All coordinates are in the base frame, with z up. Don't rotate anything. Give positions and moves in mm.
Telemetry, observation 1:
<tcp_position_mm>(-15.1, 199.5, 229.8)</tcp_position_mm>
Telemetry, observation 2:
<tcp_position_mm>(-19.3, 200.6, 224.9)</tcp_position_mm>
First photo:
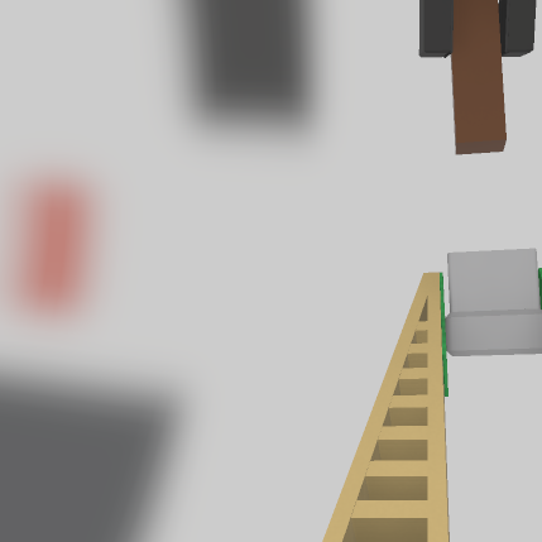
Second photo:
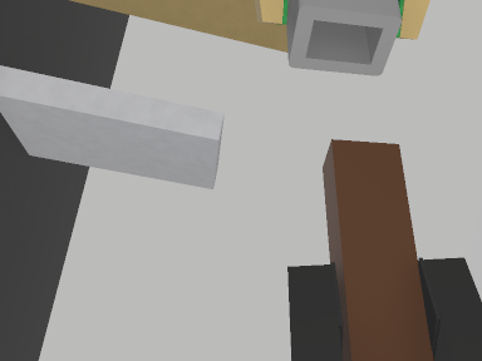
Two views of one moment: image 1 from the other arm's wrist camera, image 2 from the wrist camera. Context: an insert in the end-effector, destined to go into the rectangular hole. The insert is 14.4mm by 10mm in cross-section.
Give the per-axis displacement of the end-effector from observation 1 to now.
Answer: (-4.2, 1.1, -4.9)
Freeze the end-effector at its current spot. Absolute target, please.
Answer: (-19.3, 200.6, 224.9)
